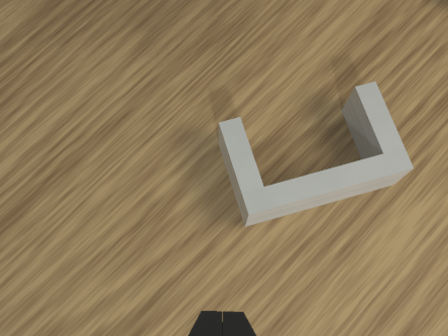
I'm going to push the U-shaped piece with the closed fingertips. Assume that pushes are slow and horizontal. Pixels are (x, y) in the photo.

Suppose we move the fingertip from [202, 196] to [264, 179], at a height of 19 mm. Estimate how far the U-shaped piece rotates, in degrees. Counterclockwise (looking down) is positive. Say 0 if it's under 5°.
0
